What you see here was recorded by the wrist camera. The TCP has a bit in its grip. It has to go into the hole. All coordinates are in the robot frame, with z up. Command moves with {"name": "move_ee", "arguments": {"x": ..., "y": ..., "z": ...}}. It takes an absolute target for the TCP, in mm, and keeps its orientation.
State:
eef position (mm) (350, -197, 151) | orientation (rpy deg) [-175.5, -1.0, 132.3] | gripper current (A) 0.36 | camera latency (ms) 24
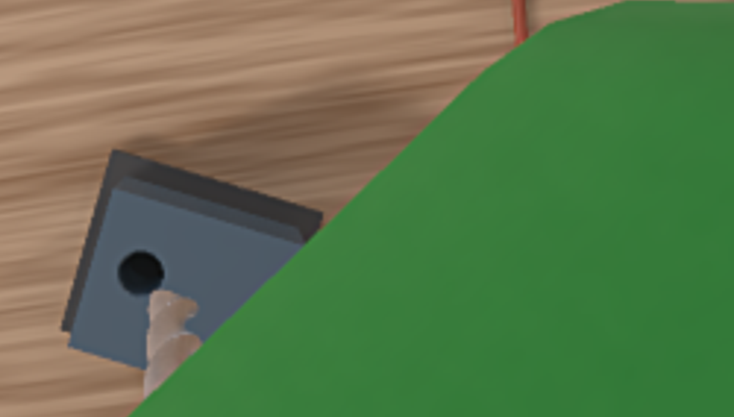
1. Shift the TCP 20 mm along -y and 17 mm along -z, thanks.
{"name": "move_ee", "arguments": {"x": 350, "y": -217, "z": 134}}
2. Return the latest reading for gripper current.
0.36 A
